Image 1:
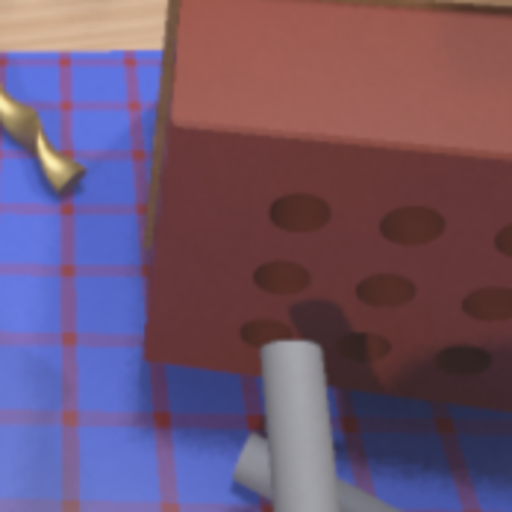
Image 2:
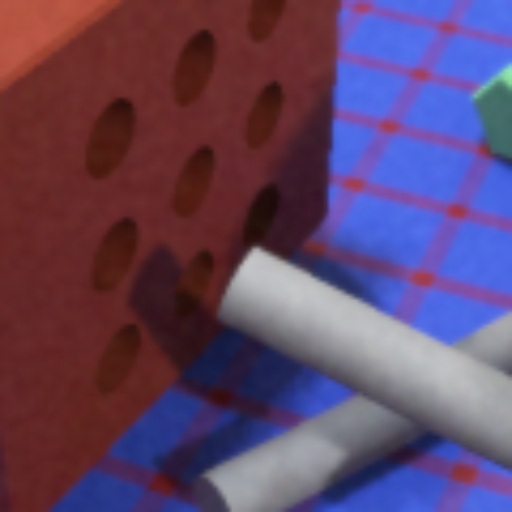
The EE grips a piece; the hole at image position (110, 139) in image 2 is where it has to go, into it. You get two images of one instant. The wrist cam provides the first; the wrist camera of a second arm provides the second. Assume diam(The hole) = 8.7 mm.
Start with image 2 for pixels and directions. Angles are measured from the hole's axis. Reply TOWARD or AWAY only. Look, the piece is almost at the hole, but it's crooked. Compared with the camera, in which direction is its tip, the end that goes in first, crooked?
TOWARD

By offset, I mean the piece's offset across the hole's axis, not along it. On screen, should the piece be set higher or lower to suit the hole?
higher

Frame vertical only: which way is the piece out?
Toward the bottom

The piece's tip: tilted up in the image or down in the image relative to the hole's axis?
up

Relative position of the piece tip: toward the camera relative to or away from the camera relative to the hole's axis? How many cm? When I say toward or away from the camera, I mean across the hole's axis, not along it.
away, 0.9 cm

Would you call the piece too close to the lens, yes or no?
No
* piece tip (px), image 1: (290, 351)
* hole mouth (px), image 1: (299, 213)
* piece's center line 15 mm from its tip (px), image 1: (301, 460)
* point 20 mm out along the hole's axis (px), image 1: (306, 330)
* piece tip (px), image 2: (238, 283)
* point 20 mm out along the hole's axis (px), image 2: (282, 207)
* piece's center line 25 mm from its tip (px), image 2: (458, 398)
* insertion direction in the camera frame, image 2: [-0.82, -0.27, 0.51]
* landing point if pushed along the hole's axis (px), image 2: (115, 231)
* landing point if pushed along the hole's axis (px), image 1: (287, 266)

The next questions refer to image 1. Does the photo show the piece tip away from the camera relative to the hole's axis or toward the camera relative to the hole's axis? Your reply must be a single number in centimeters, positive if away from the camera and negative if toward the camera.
1.2

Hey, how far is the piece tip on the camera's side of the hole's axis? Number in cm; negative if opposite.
-1.2
